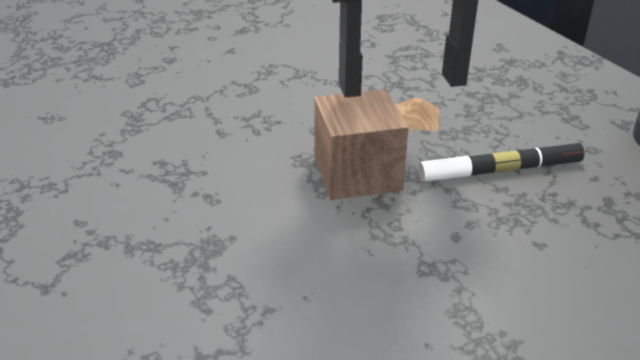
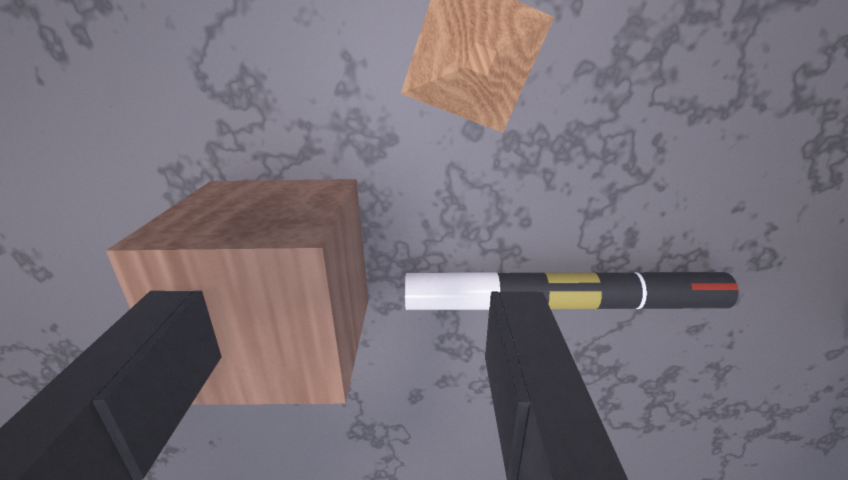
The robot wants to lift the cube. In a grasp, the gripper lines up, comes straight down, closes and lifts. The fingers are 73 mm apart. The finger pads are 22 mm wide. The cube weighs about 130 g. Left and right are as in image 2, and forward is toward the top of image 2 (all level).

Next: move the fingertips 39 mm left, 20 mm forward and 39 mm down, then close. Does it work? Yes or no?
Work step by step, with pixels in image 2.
Open fingertips: [138, 200] and [357, 201]
Their height above the table: 33 mm
Way in: clear.
The fingers overlap it by 27 mm from their tips.
Width at the pads: 59 mm
Once gripped, the pads press on it head-on.
Weight: about 130 g
Center of mass: [271, 282], 29 mm horizontally from the middle of where it's gripped
The pads can hold that.
Answer: Yes

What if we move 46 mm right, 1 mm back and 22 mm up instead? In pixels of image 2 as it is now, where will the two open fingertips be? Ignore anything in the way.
[377, 392] and [715, 394]

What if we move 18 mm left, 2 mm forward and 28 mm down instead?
[197, 264] and [420, 265]

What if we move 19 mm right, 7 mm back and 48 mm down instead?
[328, 259] and [520, 260]

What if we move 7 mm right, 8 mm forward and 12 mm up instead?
[211, 331] and [528, 332]

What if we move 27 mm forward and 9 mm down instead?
[204, 217] and [490, 218]

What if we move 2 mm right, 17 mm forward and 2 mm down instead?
[210, 264] and [500, 265]

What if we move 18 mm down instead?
[240, 287] and [479, 288]
